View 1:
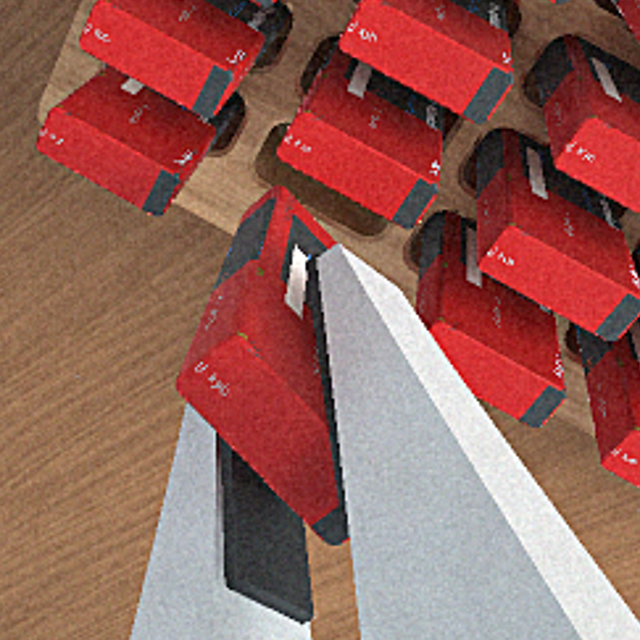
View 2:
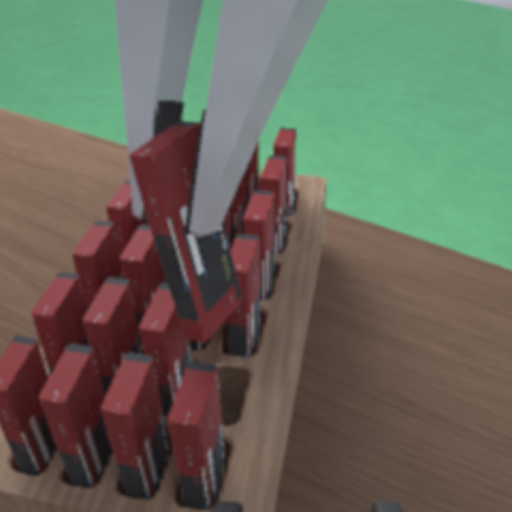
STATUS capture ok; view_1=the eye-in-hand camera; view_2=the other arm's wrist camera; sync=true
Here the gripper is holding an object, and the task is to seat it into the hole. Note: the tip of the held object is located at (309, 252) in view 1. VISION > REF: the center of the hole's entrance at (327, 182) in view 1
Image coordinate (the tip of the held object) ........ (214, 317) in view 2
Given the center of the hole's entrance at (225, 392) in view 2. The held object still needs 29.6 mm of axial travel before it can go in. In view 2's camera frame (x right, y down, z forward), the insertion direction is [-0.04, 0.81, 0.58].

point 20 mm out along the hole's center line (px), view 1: (308, 231)
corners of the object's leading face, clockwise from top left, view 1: (238, 216), (279, 180), (380, 288), (338, 321)
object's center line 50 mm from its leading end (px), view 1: (287, 420)
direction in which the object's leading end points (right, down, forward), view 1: [0.15, -0.25, 0.96]
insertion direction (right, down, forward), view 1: [0.26, -0.40, 0.88]
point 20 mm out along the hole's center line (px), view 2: (222, 345)
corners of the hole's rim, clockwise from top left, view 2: (216, 362), (252, 367), (236, 425), (197, 420)
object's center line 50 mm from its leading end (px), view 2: (169, 154)
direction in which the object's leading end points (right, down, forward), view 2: [0.15, 0.83, 0.53]
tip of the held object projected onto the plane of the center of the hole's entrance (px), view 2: (220, 390)
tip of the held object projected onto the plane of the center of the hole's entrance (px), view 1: (336, 174)

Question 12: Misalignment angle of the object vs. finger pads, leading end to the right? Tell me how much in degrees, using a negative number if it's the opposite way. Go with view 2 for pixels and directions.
11

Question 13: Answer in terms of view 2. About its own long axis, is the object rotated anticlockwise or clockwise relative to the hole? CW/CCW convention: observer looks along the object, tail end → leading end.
clockwise

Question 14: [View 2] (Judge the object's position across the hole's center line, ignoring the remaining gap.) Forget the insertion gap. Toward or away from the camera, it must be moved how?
Toward the camera

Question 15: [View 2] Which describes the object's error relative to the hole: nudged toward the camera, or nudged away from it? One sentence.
It's nudged away from the camera.

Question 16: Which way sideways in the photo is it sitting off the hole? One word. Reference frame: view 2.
left

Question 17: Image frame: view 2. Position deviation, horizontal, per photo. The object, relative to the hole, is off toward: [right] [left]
Left

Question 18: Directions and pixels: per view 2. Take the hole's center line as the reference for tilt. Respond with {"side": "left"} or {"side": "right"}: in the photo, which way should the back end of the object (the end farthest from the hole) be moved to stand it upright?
{"side": "right"}

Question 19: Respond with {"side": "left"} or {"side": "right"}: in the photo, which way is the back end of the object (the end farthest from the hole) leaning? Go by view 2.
{"side": "left"}

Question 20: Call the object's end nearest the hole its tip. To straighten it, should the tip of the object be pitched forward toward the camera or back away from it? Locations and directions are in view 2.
The tip should be pitched back away from the camera.

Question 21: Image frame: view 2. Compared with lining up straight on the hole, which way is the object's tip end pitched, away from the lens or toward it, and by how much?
Toward the lens, 4°
